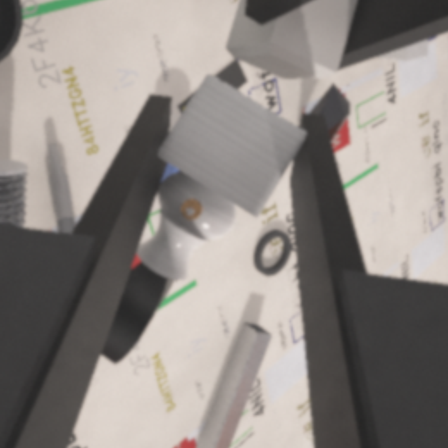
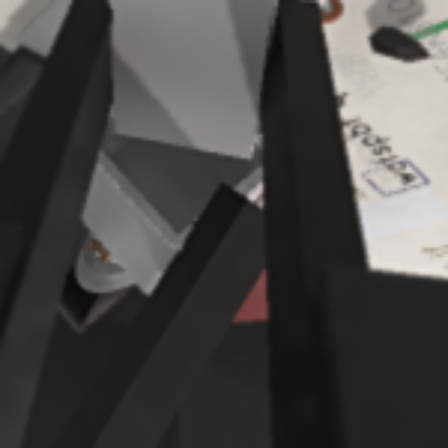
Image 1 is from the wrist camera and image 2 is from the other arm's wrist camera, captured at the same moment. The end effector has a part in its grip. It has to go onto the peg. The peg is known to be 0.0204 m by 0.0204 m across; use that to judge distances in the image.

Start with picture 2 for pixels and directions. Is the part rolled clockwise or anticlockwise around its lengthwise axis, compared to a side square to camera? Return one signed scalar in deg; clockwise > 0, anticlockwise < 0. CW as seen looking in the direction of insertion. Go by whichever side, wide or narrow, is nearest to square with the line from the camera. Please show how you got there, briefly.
Across its leading end, its midline runs from x=128, y=91 to x=234, y=204
Square to the camera, that would run from x=109, y=111 to x=250, y=181
So it's rolled about 23° anticlockwise
Answer: -23
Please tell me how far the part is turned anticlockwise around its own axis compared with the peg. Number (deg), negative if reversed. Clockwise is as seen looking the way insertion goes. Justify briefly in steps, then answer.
Across its leading end, its midline runs from x=128, y=91 to x=234, y=204
Matched to the peg, that would run from x=105, y=121 to x=254, y=171
So it's rolled about 32° anticlockwise
Answer: 32
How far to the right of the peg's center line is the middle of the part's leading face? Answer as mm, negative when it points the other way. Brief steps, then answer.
Leading end at x=179, y=146, peg at x=196, y=103
Gap along the axis ≈ 12.0 mm
Pushed straight on, it lands at x=181, y=98
Its miss has a component of 14.4 px to the left
Scale that way ≈ 6.41 px/mm
Offset = 14.4 / 6.41 = 2.2 mm
Answer: -2.2
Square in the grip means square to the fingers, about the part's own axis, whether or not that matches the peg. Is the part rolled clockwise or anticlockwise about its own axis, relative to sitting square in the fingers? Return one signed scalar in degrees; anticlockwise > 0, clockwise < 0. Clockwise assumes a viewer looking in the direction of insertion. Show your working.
Across its leading end, its midline runs from x=128, y=91 to x=234, y=204
Square in the fingers, that would run from x=127, y=92 to x=235, y=203
So it's rolled about 1° anticlockwise
Answer: 1
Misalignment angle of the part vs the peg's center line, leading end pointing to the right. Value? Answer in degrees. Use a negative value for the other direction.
12
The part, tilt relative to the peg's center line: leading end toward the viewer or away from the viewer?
toward
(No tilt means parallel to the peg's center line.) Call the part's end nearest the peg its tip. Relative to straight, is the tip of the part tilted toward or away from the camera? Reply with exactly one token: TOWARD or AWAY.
TOWARD
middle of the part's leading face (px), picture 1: x=254, y=110
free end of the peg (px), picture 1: x=276, y=67
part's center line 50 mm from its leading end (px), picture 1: x=143, y=291
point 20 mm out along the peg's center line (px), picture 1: x=254, y=145
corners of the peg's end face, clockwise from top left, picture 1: x=233, y=57, x=269, y=54, x=323, y=78, x=283, y=79
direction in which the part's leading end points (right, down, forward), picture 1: [0.53, -0.84, 0.11]
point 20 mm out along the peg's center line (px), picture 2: x=191, y=180
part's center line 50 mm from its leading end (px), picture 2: x=125, y=257
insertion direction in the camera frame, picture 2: [0.02, -0.72, -0.69]
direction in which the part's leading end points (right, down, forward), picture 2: [0.22, -0.58, -0.78]
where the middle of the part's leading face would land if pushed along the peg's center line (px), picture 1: x=268, y=64
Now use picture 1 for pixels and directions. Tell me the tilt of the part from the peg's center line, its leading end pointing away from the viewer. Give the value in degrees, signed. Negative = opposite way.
2
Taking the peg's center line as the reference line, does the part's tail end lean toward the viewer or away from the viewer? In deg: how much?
toward, 2°
